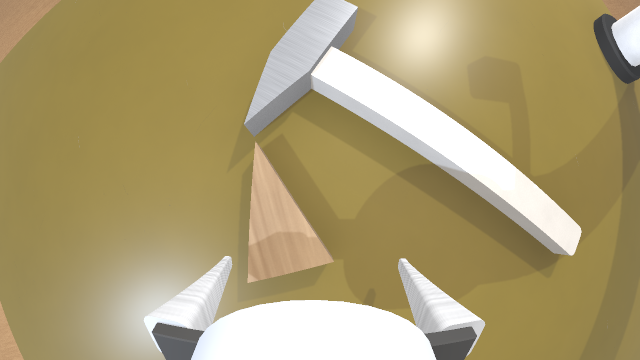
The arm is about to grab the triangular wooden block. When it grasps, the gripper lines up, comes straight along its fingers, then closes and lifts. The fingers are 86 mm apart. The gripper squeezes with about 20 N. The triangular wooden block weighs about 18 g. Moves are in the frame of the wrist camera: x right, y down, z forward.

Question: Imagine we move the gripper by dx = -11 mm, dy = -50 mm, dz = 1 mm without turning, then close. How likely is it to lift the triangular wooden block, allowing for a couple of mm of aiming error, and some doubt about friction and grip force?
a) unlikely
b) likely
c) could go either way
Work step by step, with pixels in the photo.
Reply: Open fingertips: (210, 164) and (379, 166)
Their height above the table: 25 mm
Way in: clear.
Between the pads: nothing. They close 6 mm short of it.
Answer: a
